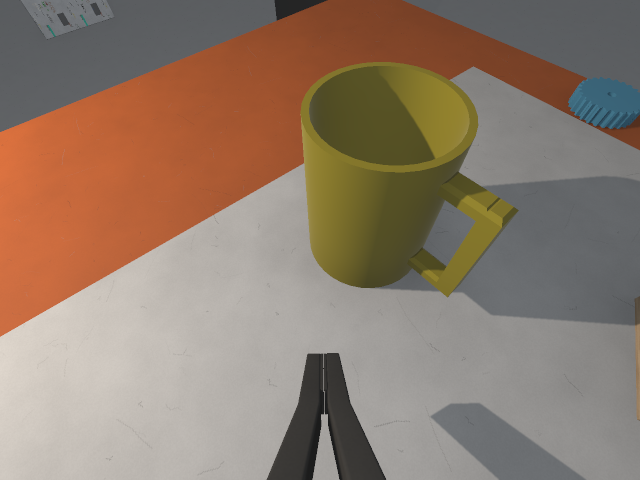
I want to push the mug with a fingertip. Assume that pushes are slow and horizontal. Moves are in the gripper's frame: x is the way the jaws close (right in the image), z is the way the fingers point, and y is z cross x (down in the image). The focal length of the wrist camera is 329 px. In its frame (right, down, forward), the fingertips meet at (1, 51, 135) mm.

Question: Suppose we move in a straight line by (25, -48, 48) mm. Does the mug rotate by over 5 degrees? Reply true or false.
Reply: false

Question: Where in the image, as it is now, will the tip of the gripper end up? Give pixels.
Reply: (367, 228)

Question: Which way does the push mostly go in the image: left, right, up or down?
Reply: up

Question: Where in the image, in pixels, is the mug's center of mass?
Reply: (380, 202)
